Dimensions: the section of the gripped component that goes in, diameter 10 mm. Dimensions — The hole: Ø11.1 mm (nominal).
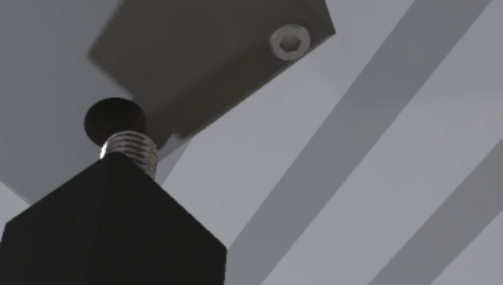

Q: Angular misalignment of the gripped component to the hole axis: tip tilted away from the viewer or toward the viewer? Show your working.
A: If it were straight, the gripped component would be seen about 35° from end-on
It's seen about 38° from end-on
Its rear end leans 38 - 35 = 3° away from the viewer, so its tip points toward the viewer
Answer: toward

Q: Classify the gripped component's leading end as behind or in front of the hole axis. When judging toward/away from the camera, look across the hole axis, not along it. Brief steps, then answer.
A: Tip at [130, 151], hole at [115, 124]
Gap along the axis ≈ 2.0 mm
Pushed straight in, it lands at [130, 145]
Its miss has a component of 20.0 px away from the viewer
Scale that way ≈ 4.74 px/mm
Offset = 20.0 / 4.74 = 4.2 mm
Answer: behind

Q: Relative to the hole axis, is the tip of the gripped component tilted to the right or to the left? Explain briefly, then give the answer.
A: Tip at [130, 151]
30 mm back along its center line: [107, 273]
If it were straight, that would be at [127, 267]
The difference has a component of 19.2 px to the left
At about 6.69 px/mm, that's 19.2 / 6.69 = 2.9 mm
Its rear end leans asin(2.9 / 30) = 6° that way, so its tip points to the right
Answer: right

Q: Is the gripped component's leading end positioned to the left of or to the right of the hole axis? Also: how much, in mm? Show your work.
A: Tip at [130, 151], hole at [115, 124]
Gap along the axis ≈ 2.0 mm
Pushed straight in, it lands at [130, 145]
Its miss has a component of 15.8 px to the right
Scale that way ≈ 5.72 px/mm
Offset = 15.8 / 5.72 = 2.8 mm
Answer: right, 2.8 mm

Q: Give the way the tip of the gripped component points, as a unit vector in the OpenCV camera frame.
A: [0.17, -0.65, 0.74]

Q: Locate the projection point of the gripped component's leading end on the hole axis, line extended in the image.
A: [115, 130]
